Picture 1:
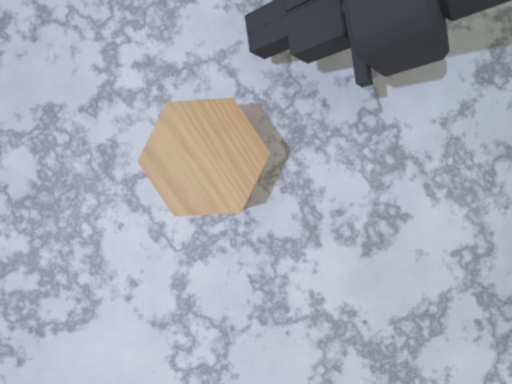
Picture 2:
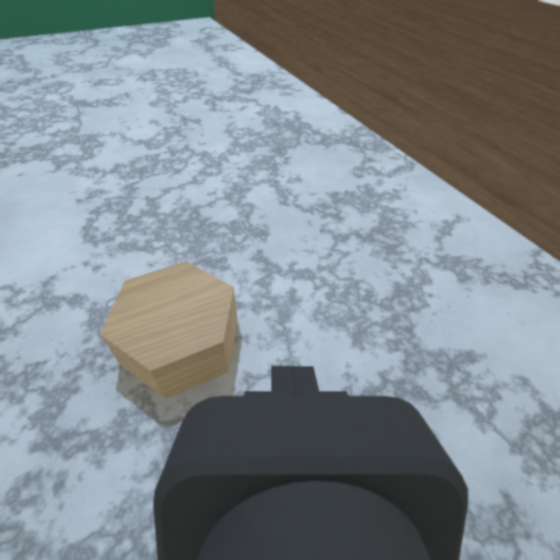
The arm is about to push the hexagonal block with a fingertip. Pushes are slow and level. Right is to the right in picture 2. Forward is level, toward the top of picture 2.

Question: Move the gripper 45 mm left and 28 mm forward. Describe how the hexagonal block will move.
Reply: It slides along with almost no turn.
